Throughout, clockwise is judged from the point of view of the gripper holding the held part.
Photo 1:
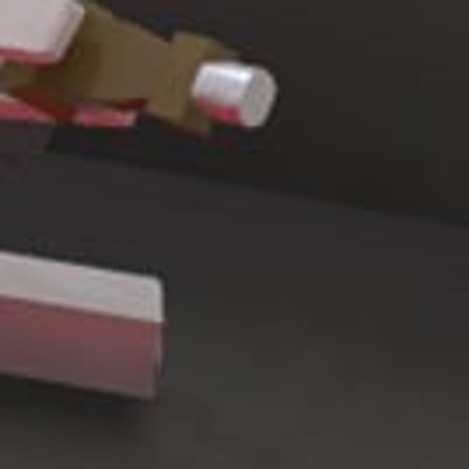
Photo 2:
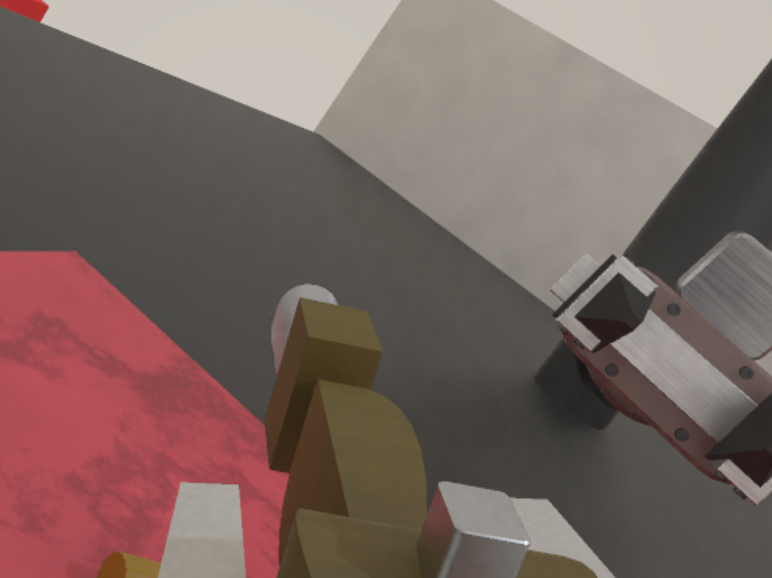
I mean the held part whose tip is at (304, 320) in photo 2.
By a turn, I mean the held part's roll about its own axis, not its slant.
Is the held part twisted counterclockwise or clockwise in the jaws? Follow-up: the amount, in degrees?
Clockwise, 9°
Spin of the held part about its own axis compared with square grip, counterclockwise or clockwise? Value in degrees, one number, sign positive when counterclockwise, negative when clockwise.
-9
